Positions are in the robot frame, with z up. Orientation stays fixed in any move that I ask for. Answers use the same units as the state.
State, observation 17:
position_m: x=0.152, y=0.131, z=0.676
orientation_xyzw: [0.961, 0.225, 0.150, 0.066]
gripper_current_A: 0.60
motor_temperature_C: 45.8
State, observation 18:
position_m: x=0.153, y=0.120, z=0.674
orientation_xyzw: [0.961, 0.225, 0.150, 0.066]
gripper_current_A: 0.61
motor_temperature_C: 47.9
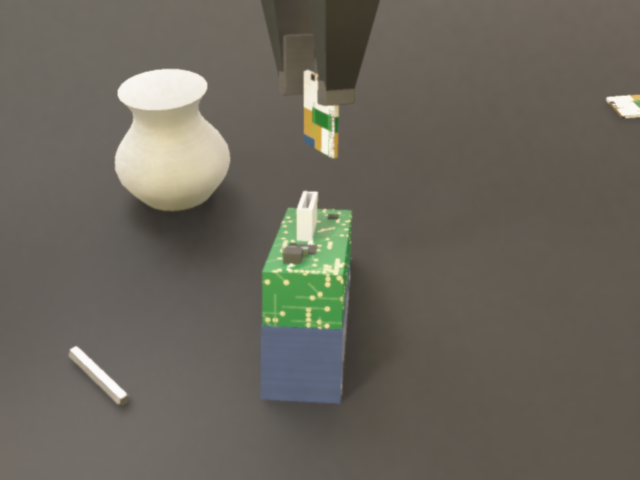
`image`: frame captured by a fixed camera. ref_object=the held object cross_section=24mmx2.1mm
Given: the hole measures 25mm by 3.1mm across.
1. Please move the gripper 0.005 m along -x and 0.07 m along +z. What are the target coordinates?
x=0.148, y=0.120, z=0.744
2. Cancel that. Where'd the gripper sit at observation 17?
x=0.152, y=0.131, z=0.676
